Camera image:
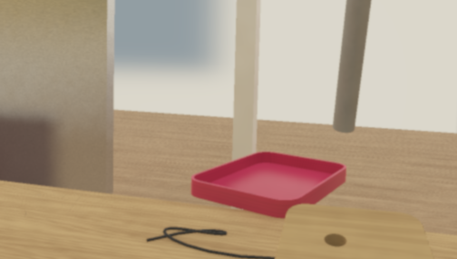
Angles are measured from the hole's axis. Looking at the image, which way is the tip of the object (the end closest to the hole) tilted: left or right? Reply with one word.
left
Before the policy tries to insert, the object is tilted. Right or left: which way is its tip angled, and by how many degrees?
Left, 4 degrees
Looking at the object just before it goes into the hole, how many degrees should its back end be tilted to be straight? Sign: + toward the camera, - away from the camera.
-8°
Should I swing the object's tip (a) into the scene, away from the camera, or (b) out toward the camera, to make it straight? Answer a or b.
b
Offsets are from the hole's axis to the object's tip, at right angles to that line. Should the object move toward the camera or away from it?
toward
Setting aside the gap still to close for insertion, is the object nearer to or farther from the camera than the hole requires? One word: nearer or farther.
farther
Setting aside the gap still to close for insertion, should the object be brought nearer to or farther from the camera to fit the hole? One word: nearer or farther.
nearer
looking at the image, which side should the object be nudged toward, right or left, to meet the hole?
left
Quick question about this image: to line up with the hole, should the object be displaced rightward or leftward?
It should be displaced leftward.
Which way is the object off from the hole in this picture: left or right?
right
